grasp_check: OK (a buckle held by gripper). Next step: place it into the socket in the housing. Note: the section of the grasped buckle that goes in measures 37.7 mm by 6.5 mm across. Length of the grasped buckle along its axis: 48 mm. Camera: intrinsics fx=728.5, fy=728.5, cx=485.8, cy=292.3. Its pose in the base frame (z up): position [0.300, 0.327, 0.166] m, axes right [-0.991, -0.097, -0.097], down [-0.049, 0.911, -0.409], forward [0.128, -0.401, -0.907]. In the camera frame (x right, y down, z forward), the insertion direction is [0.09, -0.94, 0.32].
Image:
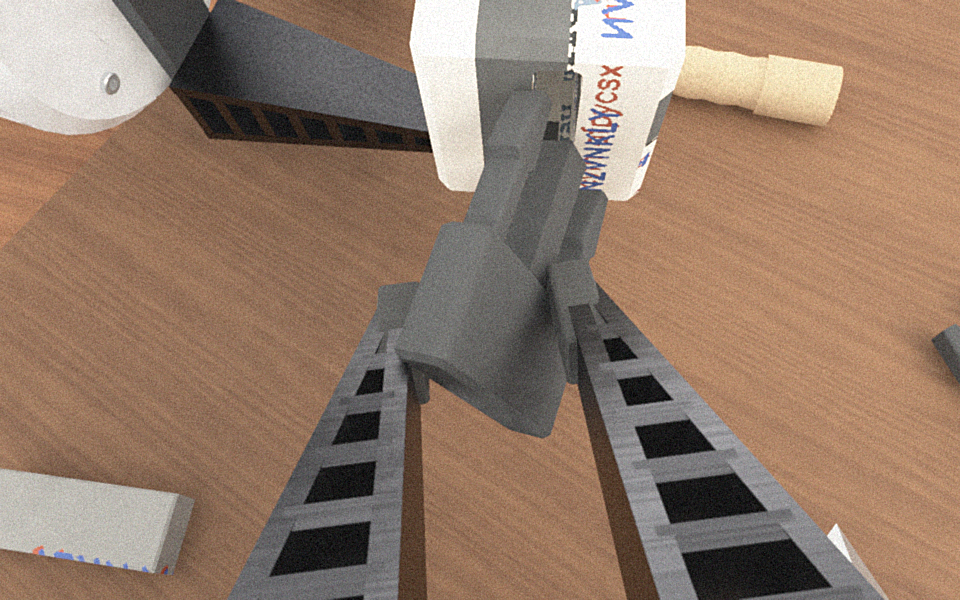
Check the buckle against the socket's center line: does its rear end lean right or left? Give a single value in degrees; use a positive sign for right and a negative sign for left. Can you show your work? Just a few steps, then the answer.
Leading end at (564,150)
30 mm back along its center line: (513,302)
If it were straight, that would be at (554,310)
The difference has a component of 41.6 px left
At about 6.02 px/mm, that's 41.6 / 6.02 = 6.9 mm
Its rear end leans asin(6.9 / 30) = 13° that way, so its leading end points right
Final answer: -13

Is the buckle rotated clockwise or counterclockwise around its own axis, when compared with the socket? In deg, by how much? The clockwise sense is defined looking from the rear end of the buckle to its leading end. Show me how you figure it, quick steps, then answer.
Across its leading end, its midline runs from (548,150) to (580,151)
Matched to the socket, that would run from (546,146) to (581,155)
So it's rolled about 25° counterclockwise
Final answer: Counterclockwise, 25°

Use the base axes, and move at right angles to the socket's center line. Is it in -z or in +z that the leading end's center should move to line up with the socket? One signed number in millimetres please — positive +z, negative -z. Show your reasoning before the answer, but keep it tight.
Move right ≈ -2.2 mm, along [-1.00, 0.00, -0.04]
Move away from the camera ≈ -0.1 mm, along [0.04, -0.09, -1.00]
z: -2.2 × -0.04 + -0.1 × -1.0 = 0.2 mm
Final answer: 0.2

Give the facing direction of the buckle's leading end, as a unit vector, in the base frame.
[-0.23, -0.97, 0.07]

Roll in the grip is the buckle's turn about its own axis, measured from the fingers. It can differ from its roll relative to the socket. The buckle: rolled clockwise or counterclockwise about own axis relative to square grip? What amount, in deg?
Counterclockwise, 25°

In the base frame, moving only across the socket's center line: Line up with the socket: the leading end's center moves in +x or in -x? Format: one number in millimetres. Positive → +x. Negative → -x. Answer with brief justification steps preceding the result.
Move right ≈ -2.2 mm, along [-1.00, 0.00, -0.04]
Move away from the camera ≈ -0.1 mm, along [0.04, -0.09, -1.00]
x: -2.2 × -1.0 + -0.1 × 0.04 = 2.2 mm
Final answer: 2.2
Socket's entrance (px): (552,137)
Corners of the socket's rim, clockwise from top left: (533,69), (584,72), (567,188), (529,186)
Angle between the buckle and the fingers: 41°
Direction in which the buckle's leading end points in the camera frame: [0.32, -0.90, 0.29]
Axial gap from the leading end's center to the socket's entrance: 2.6 mm
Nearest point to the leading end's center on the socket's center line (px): (552,150)
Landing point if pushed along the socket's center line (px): (564,138)
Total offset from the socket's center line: 2.2 mm
